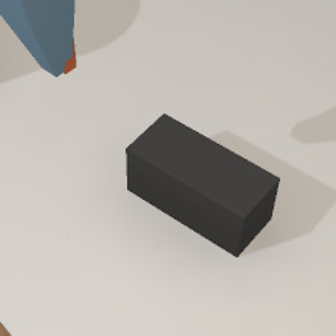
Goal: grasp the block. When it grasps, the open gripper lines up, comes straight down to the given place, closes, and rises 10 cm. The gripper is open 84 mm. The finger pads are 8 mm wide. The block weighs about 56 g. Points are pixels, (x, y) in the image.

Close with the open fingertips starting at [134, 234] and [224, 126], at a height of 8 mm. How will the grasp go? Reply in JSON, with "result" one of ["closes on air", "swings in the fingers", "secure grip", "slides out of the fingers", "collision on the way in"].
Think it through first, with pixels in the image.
Way in: clear.
The fingers overlap it by 23 mm from their tips.
Width at the pads: 30 mm
Once gripped, the pads press on it about 5° from head-on.
Weight: about 56 g
Center of mass: [200, 184], 13 mm horizontally from the middle of where it's gripped
The pads can hold that.
Answer: {"result": "secure grip"}
